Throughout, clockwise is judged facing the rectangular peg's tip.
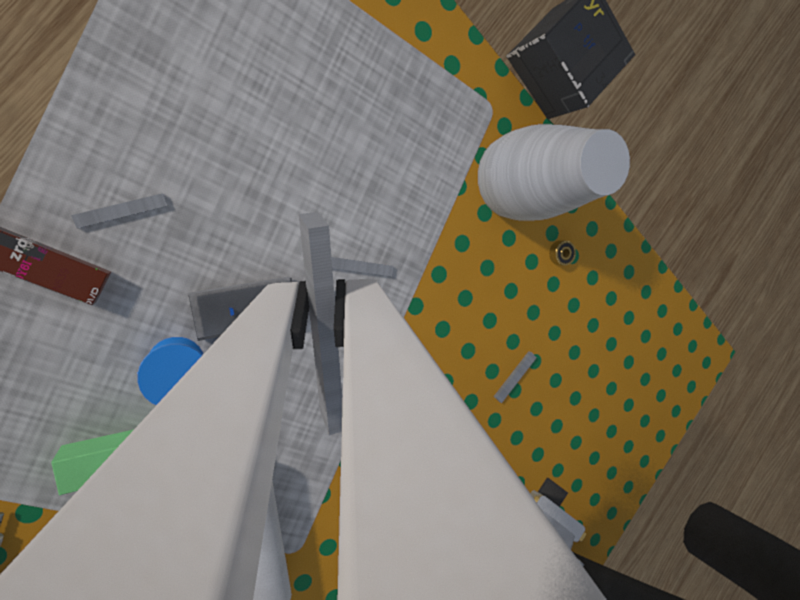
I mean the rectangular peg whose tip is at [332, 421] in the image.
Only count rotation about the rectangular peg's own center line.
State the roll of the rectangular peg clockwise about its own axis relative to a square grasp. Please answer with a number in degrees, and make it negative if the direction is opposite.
17.6
